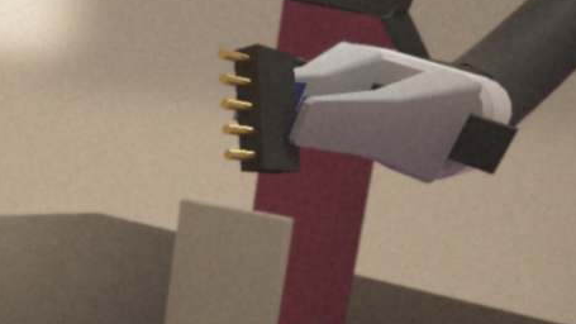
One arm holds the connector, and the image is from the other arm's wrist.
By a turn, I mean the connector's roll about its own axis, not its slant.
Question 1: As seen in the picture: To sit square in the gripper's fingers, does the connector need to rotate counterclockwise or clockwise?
Clockwise
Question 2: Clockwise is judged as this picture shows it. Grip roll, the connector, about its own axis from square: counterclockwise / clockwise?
Counterclockwise
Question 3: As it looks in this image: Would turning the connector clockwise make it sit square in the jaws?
Yes
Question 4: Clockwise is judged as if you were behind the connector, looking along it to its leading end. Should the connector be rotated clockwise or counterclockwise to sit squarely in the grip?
Counterclockwise
